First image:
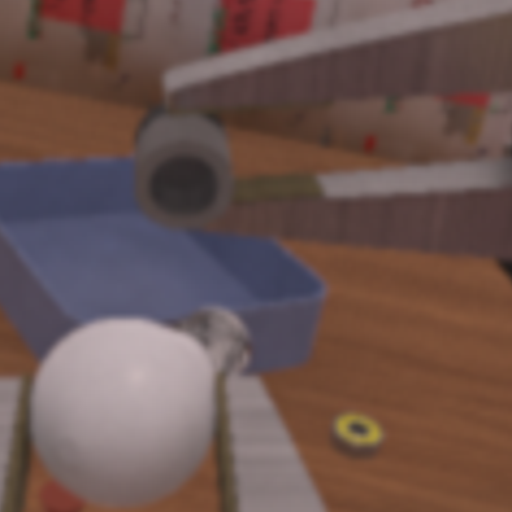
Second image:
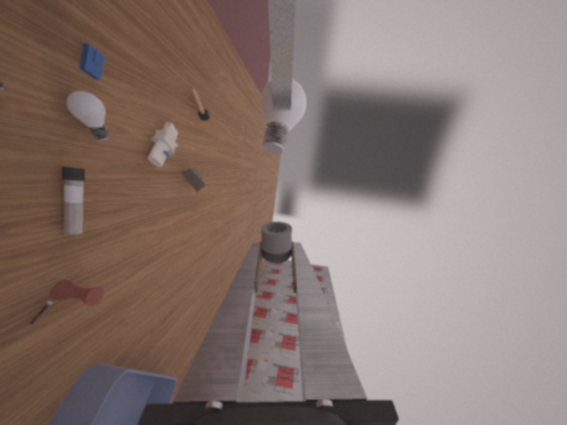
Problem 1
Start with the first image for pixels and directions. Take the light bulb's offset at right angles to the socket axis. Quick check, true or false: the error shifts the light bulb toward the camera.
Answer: False
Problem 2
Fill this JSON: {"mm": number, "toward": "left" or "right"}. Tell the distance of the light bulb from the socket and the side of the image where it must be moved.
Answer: {"mm": 4.1, "toward": "left"}
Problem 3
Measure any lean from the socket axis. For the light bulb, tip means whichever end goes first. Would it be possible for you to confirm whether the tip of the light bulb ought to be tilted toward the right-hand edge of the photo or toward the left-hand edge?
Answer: It ought to be tilted toward the left-hand edge.
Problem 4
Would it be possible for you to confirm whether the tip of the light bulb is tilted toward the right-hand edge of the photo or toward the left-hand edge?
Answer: It is tilted toward the right-hand edge.
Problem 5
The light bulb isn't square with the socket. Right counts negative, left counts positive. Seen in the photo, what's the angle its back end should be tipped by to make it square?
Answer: -30°
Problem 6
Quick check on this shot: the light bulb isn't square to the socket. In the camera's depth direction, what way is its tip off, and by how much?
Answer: Away from the camera, 17°
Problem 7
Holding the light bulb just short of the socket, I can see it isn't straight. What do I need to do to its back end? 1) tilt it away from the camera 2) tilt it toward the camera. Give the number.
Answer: 1
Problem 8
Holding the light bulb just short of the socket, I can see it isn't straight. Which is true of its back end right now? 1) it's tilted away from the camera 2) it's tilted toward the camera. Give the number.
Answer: 2
